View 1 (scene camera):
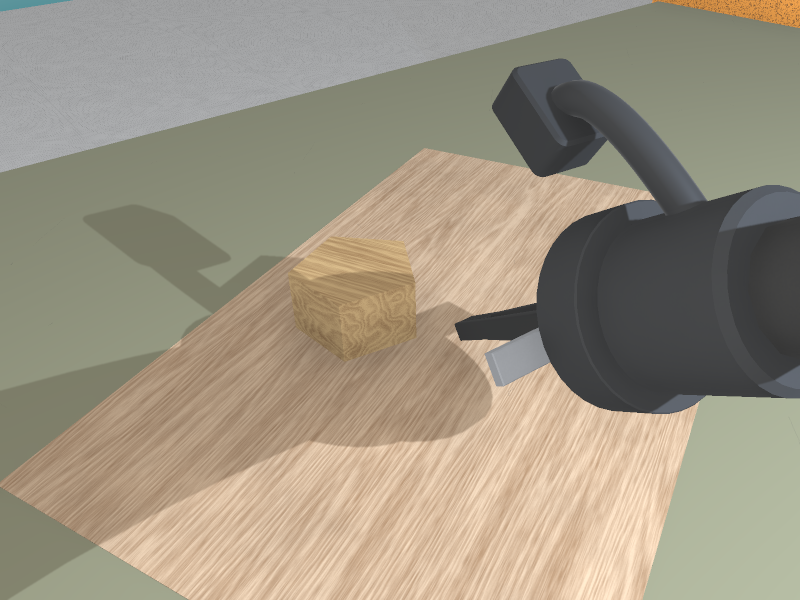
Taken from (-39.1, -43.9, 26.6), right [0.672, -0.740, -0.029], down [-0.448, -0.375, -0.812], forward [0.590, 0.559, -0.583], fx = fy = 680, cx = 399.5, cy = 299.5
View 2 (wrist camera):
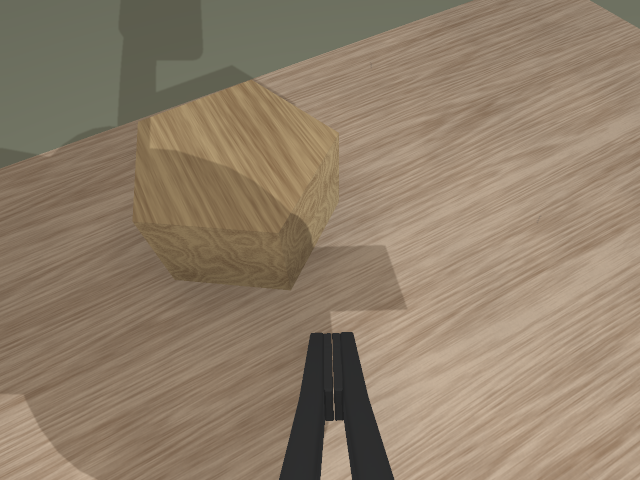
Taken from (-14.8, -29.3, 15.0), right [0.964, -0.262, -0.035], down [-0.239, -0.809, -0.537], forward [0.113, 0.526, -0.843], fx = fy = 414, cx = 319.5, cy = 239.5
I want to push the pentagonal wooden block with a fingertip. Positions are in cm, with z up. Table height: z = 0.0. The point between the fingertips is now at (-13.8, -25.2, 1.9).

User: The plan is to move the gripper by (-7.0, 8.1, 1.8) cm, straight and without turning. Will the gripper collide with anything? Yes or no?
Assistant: Yes
